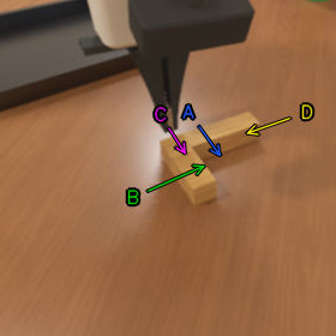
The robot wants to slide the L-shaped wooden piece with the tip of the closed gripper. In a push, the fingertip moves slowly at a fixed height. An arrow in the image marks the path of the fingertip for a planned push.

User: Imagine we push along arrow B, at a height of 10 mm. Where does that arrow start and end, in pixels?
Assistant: From (147, 191) to (203, 166)

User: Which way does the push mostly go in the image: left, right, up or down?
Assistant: right

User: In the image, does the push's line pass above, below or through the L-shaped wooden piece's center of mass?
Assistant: Below it

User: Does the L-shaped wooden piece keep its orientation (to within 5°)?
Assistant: No
